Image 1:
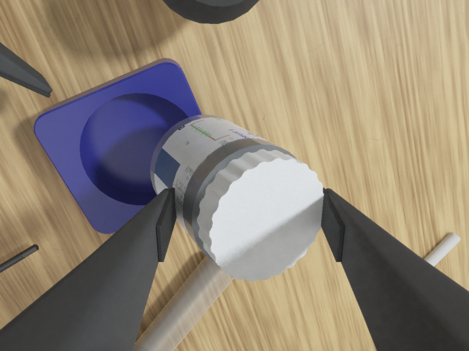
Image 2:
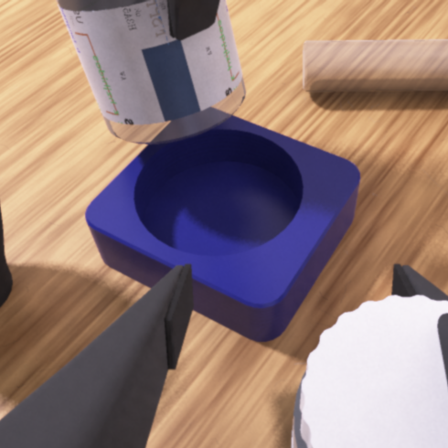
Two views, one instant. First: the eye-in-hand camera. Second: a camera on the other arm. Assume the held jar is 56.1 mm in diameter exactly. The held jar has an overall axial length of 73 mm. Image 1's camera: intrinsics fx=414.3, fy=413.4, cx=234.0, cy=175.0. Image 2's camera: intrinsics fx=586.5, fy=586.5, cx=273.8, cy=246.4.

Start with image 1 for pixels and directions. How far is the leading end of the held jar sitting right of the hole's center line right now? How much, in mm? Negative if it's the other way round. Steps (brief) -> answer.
Leading end at (200, 164), hole at (141, 152)
Gap along the axis ≈ 15.9 mm
Pushed straight in, it lands at (197, 155)
Its miss has a component of 55.4 px right
Scale that way ≈ 1.78 px/mm
Offset = 55.4 / 1.78 = 31.1 mm
So: 31.1
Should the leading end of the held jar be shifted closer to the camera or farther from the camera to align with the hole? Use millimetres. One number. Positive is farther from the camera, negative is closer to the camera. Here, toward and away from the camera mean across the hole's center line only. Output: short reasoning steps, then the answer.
Image 1: leading end at (200, 164), hole at (141, 152)
Image 2: leading end at (177, 109), hole at (218, 187)
Let g be the gap along the axis, d the offset away from image 1's camera, and s the offset to the right in image 1
s ≈ 31.1 mm
In image 1 it looks 2.8 mm out along the axis: 0.3 g + 0.93 d - 0.21 s = 2.8
In image 2 it looks 32.0 mm out along the axis: 0.67 g + 0.39 d + 0.63 s = 32.0
Solving: g = 15.6 mm, d = 5.0 mm
So: -5.0
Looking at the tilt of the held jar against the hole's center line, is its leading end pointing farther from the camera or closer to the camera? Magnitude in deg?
closer, 1 deg
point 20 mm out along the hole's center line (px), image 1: (140, 163)
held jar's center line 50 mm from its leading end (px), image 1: (243, 200)
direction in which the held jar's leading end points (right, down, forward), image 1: [-0.45, -0.33, 0.83]
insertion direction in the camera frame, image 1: [-0.17, -0.35, 0.92]
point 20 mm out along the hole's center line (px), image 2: (214, 150)
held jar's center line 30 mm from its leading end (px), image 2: (154, 34)
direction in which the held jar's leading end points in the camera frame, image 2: [0.18, 0.76, 0.63]
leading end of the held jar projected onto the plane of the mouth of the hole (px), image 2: (183, 139)
